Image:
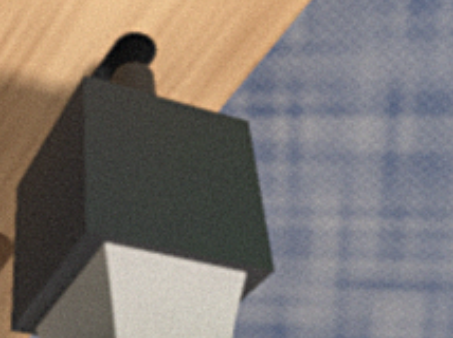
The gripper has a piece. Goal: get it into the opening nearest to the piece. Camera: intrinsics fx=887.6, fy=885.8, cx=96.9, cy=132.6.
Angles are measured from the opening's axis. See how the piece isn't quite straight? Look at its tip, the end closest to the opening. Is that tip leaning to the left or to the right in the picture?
Right

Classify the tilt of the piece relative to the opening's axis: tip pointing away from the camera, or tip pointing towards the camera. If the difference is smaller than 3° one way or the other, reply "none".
towards

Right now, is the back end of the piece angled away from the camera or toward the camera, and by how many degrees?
Away from the camera, 14 degrees

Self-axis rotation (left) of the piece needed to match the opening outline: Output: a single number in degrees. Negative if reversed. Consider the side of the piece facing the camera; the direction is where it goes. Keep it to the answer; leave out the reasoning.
-9

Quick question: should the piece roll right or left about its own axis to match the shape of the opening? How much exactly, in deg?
right, 9°

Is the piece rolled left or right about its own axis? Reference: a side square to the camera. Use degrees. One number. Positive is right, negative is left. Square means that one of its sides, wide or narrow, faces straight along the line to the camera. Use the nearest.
27

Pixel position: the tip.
(124, 90)

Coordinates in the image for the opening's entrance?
(121, 68)

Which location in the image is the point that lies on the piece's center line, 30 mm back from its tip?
(135, 285)

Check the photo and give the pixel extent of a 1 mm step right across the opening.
7.1

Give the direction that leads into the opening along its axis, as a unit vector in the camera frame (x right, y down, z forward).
[-0.04, -0.60, 0.80]

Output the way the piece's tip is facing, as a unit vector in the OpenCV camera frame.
[-0.02, -0.77, 0.63]

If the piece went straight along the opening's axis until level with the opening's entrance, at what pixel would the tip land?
(121, 68)

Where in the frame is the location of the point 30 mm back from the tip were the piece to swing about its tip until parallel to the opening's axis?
(142, 244)
